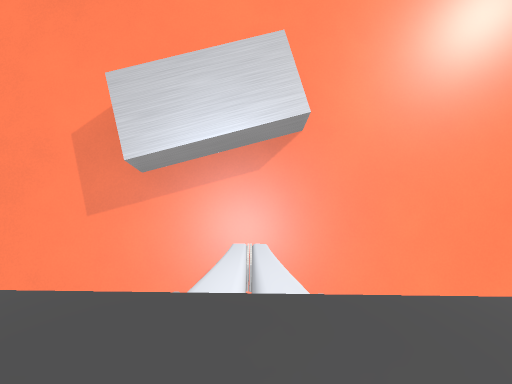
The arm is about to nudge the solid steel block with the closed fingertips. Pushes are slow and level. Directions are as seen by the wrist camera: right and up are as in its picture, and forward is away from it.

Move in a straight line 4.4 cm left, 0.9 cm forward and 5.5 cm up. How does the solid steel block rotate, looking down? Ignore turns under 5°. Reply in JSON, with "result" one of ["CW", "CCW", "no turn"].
{"result": "CW"}

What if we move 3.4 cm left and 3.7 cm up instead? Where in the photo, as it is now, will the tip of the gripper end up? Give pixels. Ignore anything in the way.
(162, 161)
